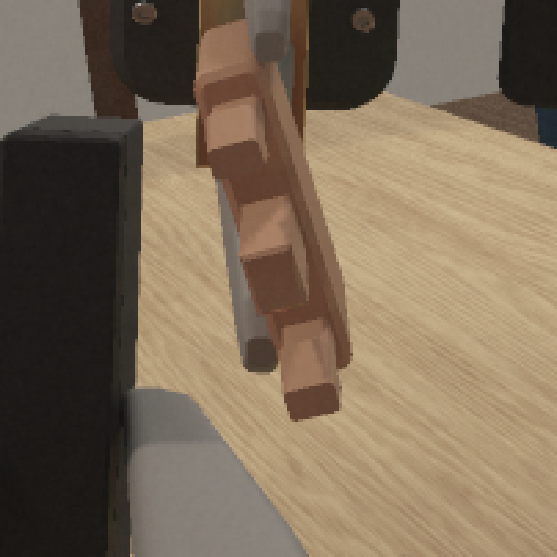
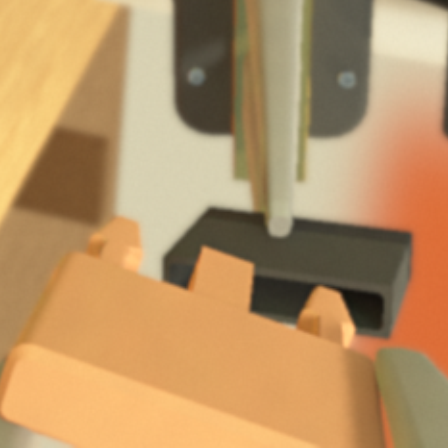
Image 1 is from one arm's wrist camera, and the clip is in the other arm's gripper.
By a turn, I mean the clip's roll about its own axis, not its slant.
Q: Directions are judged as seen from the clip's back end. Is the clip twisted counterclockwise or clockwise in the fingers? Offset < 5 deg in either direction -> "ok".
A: clockwise
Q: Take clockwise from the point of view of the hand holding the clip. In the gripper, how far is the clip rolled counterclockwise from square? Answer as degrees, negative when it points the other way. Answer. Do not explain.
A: -18.4
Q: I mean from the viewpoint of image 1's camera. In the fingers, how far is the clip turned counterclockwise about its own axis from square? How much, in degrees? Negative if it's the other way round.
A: +18.4
